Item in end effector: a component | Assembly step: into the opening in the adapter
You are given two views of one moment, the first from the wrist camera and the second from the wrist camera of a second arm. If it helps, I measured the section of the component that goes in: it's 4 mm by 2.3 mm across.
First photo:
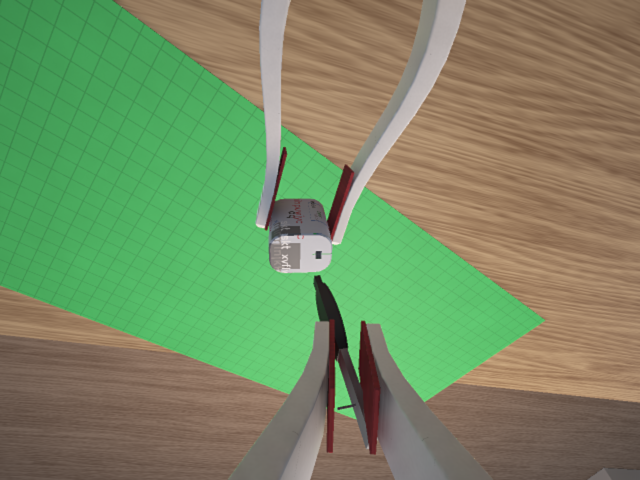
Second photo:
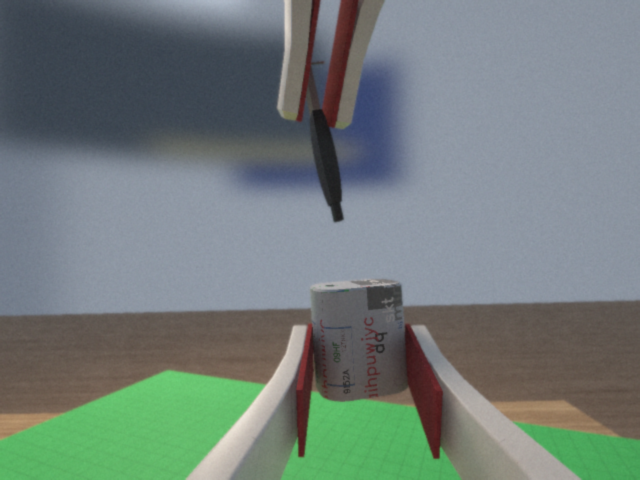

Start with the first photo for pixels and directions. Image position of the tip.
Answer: (316, 279)

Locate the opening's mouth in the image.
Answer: (318, 254)

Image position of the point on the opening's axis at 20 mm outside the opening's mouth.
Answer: (324, 287)

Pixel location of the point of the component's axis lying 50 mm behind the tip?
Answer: (361, 412)

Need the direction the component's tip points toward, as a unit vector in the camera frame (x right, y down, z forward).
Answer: [-0.25, -0.60, 0.76]

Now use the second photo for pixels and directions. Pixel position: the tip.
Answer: (338, 221)

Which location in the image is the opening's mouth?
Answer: (330, 285)

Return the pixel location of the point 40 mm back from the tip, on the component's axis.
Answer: (310, 89)

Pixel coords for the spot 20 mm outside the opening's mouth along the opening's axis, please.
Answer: (326, 218)

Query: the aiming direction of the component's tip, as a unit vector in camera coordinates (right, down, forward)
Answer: [0.21, 0.98, -0.05]

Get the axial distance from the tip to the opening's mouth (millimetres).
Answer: 19 mm

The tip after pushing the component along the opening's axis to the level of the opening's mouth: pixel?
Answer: (342, 285)

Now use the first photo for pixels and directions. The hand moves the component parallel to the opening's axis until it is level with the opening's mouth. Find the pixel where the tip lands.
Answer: (311, 248)

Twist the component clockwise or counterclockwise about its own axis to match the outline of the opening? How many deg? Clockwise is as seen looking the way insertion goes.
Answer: Hard to tell from this view: probably between 9° clockwise and 21° counterclockwise. A closer look or another angle would help.

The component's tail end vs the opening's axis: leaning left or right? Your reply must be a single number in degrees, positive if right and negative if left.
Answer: 7

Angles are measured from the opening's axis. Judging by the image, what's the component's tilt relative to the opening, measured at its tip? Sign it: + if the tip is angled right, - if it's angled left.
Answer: -7°

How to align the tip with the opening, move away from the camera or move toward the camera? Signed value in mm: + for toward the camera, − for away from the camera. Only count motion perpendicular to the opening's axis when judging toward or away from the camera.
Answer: -4

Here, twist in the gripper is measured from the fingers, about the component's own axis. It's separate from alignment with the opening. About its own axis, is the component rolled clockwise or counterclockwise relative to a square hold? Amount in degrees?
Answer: Can't tell exactly from this view: somewhere between 14° clockwise and 17° counterclockwise. A closer look or another angle would help.

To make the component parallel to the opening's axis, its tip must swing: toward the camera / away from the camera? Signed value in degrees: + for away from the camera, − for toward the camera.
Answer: 5

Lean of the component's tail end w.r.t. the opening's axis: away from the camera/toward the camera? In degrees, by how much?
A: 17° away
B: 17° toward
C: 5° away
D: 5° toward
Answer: C

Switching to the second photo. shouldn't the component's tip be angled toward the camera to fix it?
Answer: no

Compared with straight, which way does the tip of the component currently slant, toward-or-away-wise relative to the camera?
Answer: Toward the camera

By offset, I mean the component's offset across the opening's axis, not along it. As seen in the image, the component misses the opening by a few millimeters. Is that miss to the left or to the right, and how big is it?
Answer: To the right, 4 mm

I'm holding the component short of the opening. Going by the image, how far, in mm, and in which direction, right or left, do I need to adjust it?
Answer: 4 mm, left
